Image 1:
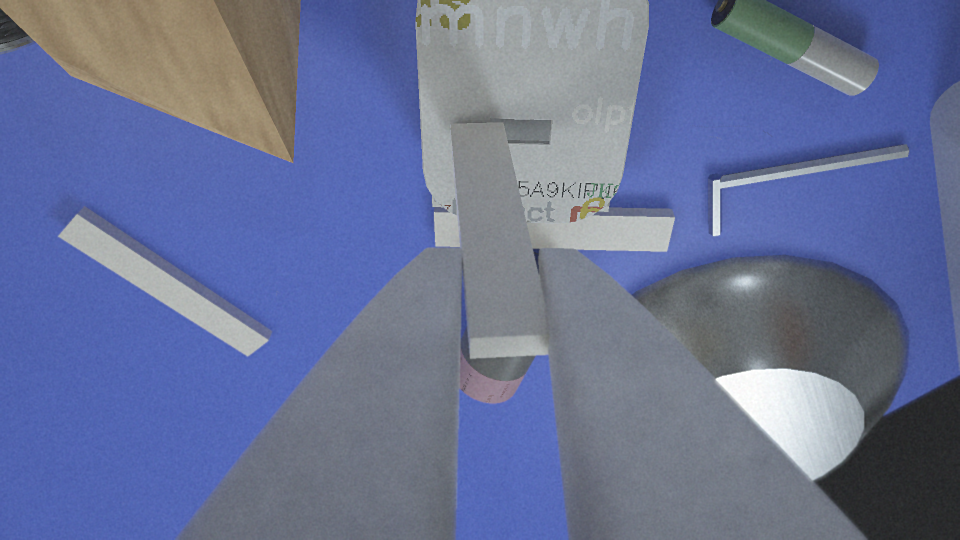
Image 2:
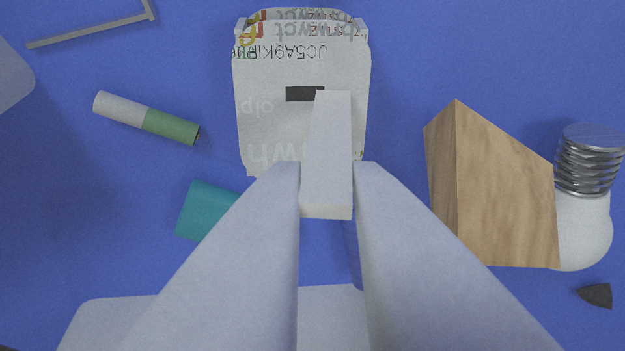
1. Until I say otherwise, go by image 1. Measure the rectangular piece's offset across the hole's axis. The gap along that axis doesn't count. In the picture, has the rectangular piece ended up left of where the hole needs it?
Yes
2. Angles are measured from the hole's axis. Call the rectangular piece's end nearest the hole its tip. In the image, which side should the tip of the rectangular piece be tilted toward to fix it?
Right
